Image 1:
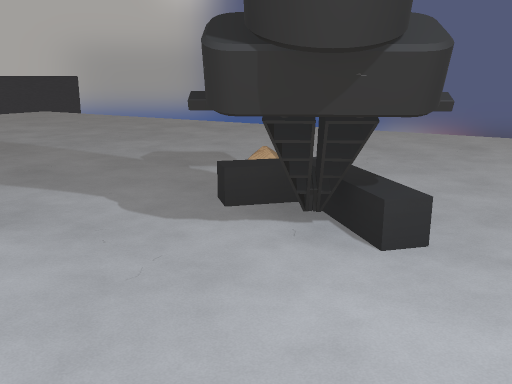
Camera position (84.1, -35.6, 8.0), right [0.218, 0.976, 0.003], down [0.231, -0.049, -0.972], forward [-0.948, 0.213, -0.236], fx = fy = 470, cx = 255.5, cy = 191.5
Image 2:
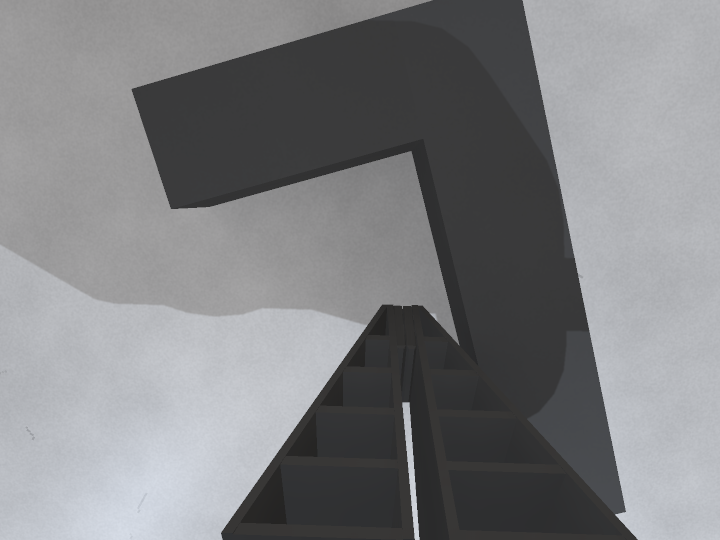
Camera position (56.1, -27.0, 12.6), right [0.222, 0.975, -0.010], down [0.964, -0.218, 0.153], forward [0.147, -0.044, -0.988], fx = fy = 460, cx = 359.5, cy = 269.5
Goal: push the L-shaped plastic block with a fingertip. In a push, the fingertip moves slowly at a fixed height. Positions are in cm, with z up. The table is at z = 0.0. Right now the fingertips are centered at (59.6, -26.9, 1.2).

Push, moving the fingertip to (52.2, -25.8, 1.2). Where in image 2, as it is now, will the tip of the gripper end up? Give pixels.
(376, 20)

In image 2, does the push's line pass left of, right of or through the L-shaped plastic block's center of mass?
Left of it

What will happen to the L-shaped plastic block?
It slides, and turns clockwise by about 15° (seen from above).
